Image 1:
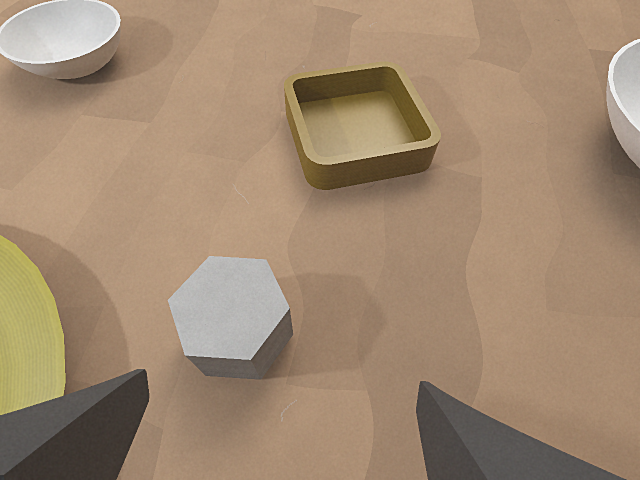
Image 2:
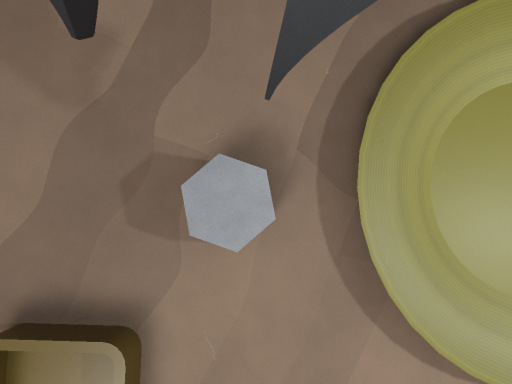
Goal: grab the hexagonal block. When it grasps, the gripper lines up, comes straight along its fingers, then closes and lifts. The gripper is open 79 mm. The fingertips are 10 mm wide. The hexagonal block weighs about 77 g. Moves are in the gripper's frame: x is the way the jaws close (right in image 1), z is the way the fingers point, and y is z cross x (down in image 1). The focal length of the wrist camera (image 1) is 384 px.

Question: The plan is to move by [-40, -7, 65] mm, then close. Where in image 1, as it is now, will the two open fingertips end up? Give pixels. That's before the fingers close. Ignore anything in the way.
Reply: [122, 270] and [297, 277]

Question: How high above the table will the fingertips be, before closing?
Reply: 54 mm

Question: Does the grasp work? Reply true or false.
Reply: false

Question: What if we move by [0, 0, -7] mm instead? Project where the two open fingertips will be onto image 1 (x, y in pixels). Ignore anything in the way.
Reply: [136, 401] and [423, 414]

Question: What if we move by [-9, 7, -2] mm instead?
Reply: [119, 404] and [387, 416]

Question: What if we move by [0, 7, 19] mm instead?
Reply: [174, 362] and [403, 372]

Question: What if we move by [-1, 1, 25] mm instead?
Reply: [176, 338] and [399, 348]

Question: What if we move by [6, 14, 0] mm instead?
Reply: [172, 423] and [432, 434]

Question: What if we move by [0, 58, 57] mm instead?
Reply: [213, 405] and [377, 412]
